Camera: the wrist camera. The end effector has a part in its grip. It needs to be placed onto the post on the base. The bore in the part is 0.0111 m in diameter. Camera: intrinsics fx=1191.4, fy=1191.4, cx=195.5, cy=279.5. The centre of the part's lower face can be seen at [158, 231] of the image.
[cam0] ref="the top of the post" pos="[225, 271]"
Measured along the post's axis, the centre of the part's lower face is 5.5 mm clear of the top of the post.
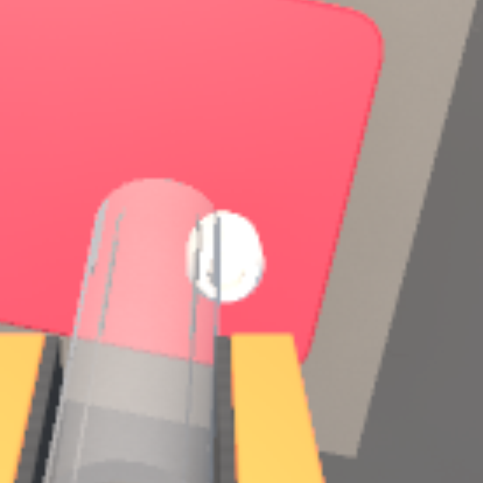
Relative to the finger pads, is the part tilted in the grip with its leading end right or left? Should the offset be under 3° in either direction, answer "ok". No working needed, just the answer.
ok

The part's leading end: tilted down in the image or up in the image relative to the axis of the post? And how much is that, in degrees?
22° up

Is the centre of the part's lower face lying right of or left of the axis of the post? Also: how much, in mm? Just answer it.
8.8 mm left

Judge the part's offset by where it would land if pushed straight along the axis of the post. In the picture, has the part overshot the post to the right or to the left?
It has overshot to the left.

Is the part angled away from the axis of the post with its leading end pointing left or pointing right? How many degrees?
2° right

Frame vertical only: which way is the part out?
Toward the top

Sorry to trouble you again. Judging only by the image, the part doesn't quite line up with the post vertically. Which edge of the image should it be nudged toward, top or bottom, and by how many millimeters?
Bottom, 6.6 mm

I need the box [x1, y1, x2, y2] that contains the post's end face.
[195, 241, 256, 300]

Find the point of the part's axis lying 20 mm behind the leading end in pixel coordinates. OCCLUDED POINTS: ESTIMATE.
[147, 328]

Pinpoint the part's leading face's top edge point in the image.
[156, 176]

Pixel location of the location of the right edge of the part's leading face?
[222, 233]

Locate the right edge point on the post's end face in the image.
[256, 271]

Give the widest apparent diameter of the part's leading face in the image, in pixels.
128

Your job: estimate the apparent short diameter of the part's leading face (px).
105

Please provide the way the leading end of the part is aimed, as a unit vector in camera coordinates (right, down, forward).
[0.04, -0.59, 0.81]

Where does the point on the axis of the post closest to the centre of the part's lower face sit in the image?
[226, 281]

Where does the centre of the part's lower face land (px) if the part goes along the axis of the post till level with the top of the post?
[159, 223]

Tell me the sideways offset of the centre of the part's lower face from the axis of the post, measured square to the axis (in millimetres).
11.0
